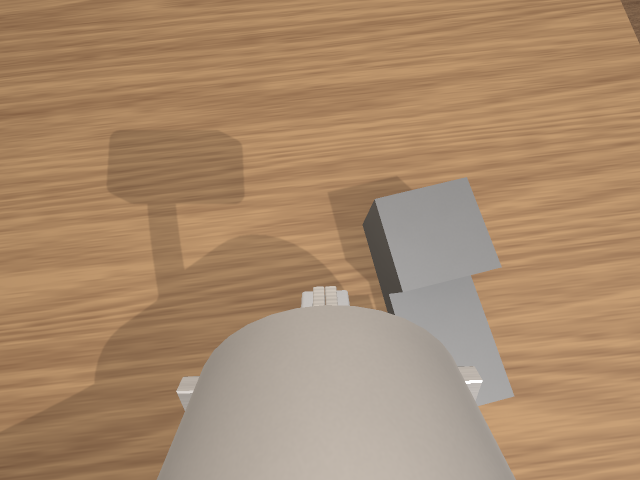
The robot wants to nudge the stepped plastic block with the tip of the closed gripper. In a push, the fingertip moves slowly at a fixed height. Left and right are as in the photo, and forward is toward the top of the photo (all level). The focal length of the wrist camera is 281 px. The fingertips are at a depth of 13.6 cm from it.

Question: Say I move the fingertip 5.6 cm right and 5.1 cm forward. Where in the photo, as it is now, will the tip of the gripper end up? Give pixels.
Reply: (432, 197)

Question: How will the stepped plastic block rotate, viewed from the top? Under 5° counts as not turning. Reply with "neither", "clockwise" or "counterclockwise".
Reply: clockwise

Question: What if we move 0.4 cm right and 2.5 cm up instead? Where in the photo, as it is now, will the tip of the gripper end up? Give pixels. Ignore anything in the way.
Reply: (333, 298)

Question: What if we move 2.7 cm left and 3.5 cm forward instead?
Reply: (271, 229)
